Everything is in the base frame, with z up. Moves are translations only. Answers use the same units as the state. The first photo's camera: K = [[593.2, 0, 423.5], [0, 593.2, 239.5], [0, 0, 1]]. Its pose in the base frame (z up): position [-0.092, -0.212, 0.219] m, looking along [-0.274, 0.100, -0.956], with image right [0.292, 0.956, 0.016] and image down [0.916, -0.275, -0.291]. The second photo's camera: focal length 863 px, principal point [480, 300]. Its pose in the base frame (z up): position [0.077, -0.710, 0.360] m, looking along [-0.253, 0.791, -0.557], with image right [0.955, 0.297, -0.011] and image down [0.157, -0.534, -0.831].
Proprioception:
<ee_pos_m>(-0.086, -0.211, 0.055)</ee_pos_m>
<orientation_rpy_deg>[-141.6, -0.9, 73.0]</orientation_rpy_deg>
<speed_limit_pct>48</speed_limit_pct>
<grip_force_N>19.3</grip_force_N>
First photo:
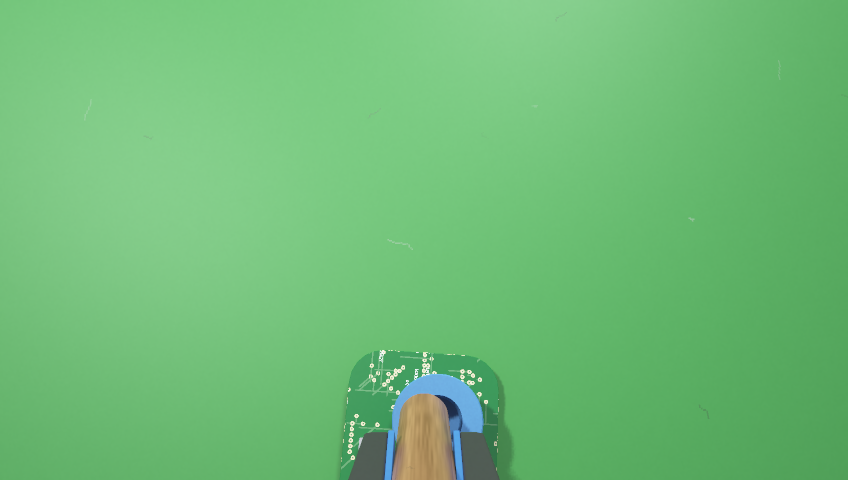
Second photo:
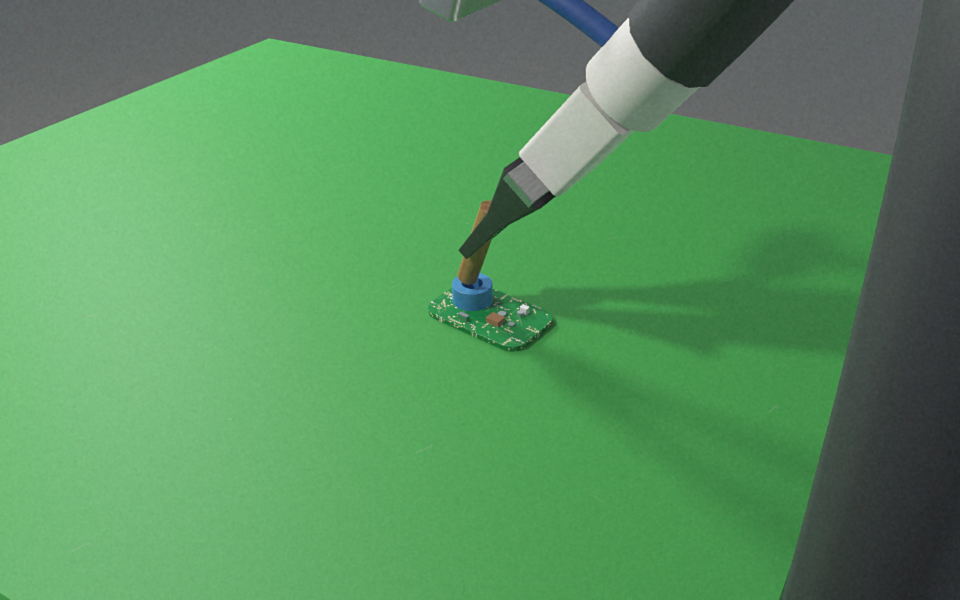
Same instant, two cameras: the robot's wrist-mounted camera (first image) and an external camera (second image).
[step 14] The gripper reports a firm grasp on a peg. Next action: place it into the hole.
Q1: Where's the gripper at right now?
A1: (-0.086, -0.211, 0.055)
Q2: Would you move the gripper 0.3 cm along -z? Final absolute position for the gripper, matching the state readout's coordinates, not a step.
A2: (-0.086, -0.211, 0.052)
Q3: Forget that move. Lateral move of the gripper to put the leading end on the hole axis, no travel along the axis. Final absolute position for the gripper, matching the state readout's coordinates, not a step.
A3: (-0.084, -0.207, 0.055)
